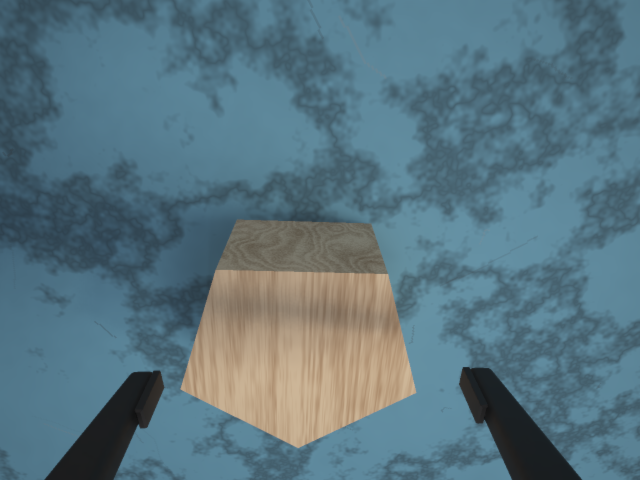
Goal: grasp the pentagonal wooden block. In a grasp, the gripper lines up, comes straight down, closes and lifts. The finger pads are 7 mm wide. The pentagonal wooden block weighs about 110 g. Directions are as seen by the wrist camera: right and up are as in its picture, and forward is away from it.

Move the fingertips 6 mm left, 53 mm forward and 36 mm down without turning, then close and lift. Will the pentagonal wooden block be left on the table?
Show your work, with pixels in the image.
Open fingertips: (198, 419) and (401, 416)
Their height above the table: 25 mm
Way in: clear.
The fingers overlap it by 13 mm from their tips.
They meet a corner or a slope.
That's too steep for friction to hold.
Answer: Yes
